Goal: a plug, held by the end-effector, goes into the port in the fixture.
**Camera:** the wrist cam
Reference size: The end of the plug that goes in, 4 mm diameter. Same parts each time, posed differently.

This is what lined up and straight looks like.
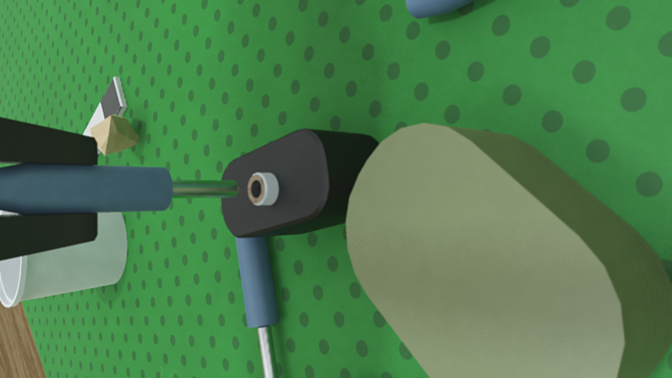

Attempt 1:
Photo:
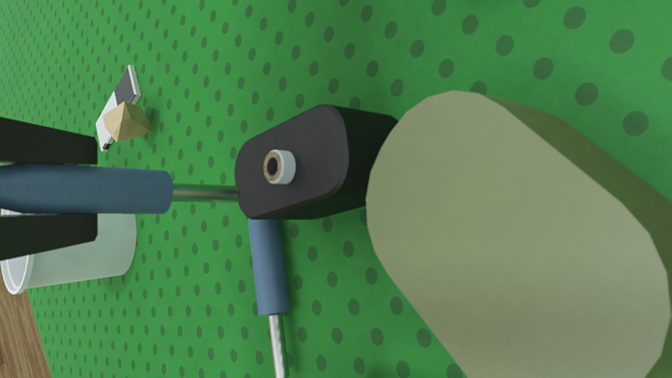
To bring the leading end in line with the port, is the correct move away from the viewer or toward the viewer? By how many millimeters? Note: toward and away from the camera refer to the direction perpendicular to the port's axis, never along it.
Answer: Toward, 5.4 mm
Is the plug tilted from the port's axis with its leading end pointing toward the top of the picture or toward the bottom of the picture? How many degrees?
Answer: 0.0°
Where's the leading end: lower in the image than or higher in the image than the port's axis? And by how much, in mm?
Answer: Lower, 6.8 mm

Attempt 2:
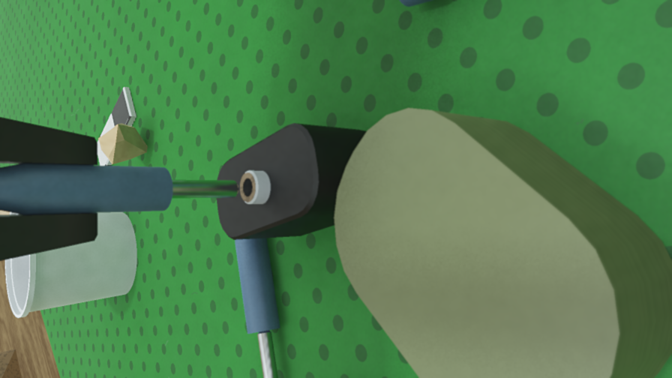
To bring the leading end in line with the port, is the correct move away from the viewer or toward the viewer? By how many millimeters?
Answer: Toward, 1.5 mm
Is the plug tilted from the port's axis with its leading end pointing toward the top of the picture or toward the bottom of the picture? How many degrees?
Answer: Up, 0.4°
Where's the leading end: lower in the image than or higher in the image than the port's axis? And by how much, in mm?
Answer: Lower, 0.4 mm

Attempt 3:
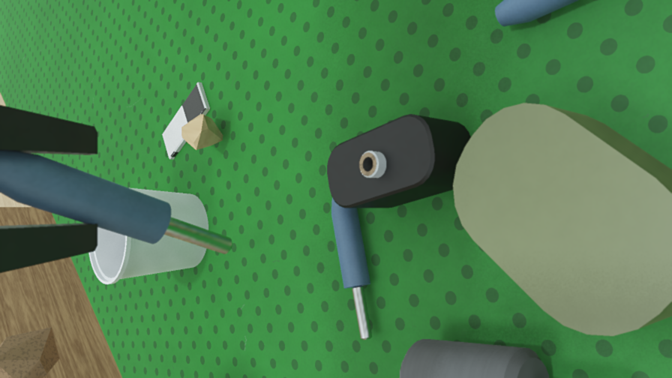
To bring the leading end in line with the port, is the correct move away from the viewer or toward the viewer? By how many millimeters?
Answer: Away, 3.7 mm
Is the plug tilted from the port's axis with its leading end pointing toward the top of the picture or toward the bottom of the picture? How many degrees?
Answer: Down, 18.5°
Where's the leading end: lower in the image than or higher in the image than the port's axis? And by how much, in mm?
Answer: Lower, 21.6 mm

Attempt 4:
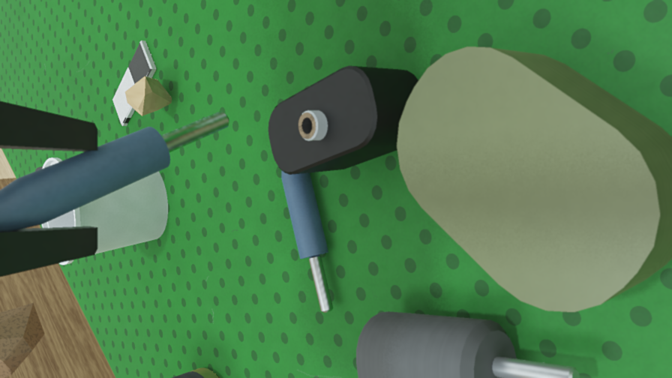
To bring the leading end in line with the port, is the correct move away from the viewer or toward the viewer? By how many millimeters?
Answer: Away, 1.8 mm
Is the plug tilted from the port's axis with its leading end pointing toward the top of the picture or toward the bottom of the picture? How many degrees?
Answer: Up, 18.9°
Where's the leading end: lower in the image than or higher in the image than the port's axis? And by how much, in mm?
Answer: Higher, 2.1 mm

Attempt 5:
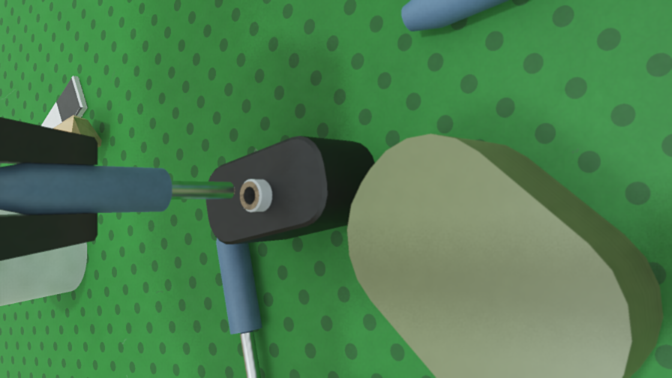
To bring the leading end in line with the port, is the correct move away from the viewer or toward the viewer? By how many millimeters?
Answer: Toward, 0.9 mm
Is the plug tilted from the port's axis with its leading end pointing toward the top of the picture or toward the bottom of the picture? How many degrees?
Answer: Down, 0.6°
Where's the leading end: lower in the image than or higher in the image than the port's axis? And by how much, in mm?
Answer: Higher, 1.2 mm

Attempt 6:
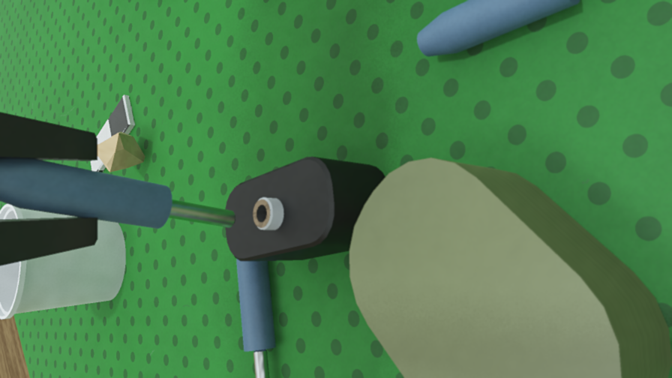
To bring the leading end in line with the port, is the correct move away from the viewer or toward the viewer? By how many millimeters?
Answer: Away, 0.3 mm
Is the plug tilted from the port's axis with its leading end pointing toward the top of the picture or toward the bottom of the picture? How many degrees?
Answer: Down, 6.7°
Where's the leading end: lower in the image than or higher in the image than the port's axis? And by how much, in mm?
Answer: Lower, 1.7 mm

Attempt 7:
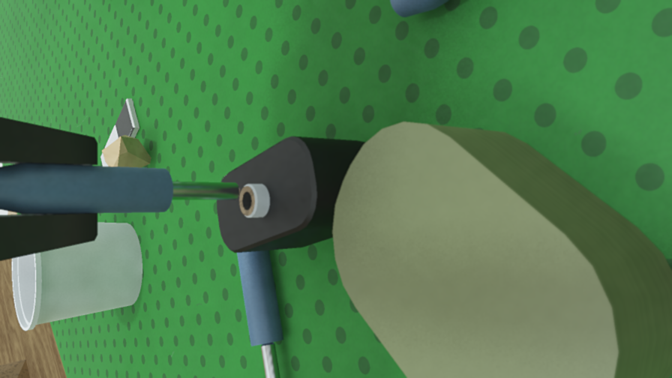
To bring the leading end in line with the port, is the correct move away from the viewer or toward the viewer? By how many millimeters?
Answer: Toward, 1.1 mm
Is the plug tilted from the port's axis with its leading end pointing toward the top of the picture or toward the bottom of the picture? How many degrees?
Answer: Down, 1.0°
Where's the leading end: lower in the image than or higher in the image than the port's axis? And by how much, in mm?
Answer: Higher, 2.2 mm
